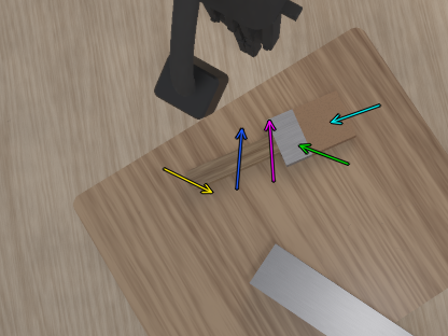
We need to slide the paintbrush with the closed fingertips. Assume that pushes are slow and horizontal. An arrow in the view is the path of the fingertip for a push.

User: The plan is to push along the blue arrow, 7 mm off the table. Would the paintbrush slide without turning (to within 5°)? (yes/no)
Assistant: no
